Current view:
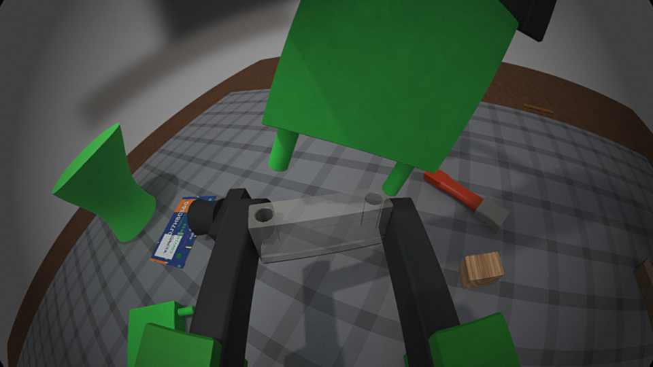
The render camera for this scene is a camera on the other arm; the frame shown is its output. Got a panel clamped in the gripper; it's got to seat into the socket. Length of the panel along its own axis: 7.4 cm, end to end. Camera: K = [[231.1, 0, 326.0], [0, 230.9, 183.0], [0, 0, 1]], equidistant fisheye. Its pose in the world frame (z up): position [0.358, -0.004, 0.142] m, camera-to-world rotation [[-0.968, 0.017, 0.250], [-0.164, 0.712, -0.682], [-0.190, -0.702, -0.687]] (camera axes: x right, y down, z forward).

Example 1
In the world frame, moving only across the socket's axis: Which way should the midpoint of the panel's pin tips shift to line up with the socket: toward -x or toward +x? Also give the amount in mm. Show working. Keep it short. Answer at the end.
Move to the right ≈ -5.8 mm, along [-0.97, -0.15, -0.19]
Move away from the viewer ≈ -1.6 mm, along [0.17, -0.98, -0.10]
x: -5.8 × -0.97 + -1.6 × 0.17 = 5.4 mm
Answer: 5.4 mm +x
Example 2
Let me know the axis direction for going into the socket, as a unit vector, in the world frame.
[0.17, 0.13, -0.98]
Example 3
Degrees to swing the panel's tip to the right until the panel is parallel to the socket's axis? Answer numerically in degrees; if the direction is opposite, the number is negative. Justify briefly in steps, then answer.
Tip at [338, 180]
50 mm back along its center line: [409, 33]
If it were straight, that would be at [343, 15]
The difference has a component of 68.6 px to the right
At about 3.97 px/mm, that's 68.6 / 3.97 = 17.3 mm
Its back end leans asin(17.3 / 50) = 20° that way, so its tip points to the left
Answer: 20
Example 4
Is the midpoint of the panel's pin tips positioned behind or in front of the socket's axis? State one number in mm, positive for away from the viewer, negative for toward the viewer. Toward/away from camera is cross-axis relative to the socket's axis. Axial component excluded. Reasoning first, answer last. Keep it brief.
Tip at [338, 180], socket at [320, 206]
Gap along the axis ≈ 10.7 mm
Pushed straight in, it lands at [337, 203]
Its miss has a component of 3.1 px away from the viewer
Scale that way ≈ 1.94 px/mm
Offset = 3.1 / 1.94 = 1.6 mm
Answer: 1.6
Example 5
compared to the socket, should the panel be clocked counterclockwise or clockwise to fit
counterclockwise
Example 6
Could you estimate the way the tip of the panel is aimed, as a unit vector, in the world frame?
[0.49, 0.21, -0.85]
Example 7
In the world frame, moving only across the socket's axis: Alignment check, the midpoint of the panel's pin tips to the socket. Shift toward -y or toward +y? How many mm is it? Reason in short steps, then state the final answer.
Move to the right ≈ -5.8 mm, along [-0.97, -0.15, -0.19]
Move away from the viewer ≈ -1.6 mm, along [0.17, -0.98, -0.10]
y: -5.8 × -0.15 + -1.6 × -0.98 = 2.4 mm
Answer: 2.4 mm +y
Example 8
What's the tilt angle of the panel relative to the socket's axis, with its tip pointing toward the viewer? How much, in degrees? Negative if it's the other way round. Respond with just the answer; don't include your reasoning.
3
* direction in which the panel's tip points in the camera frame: [-0.35, 0.75, 0.56]
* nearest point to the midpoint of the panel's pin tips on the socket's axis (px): [320, 183]
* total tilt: 20 degrees
